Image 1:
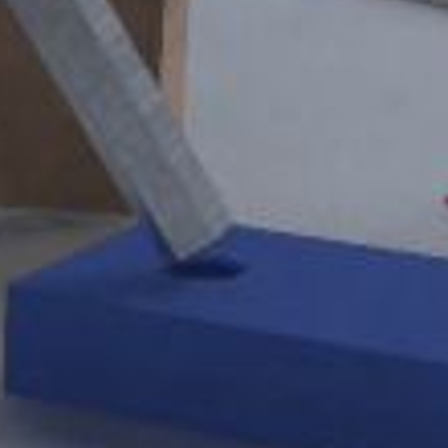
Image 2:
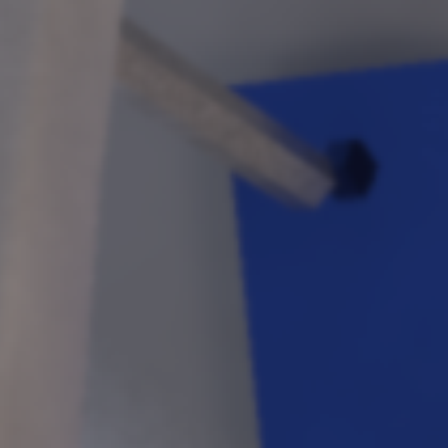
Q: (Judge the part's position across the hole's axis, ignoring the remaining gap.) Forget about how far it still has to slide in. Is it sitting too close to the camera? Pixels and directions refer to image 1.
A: Yes
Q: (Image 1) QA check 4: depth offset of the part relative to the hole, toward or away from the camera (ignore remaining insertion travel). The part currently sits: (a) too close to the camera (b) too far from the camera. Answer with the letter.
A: a
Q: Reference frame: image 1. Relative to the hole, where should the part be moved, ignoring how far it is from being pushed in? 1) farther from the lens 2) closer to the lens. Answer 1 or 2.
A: 1
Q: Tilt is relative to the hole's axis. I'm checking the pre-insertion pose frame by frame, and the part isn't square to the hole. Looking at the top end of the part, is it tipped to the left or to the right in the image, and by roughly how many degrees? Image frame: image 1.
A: To the left, about 33°
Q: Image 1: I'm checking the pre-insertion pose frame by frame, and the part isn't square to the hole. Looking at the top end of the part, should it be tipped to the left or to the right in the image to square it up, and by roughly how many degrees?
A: To the right, about 33°
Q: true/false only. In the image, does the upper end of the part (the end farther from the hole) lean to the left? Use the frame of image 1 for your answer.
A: true
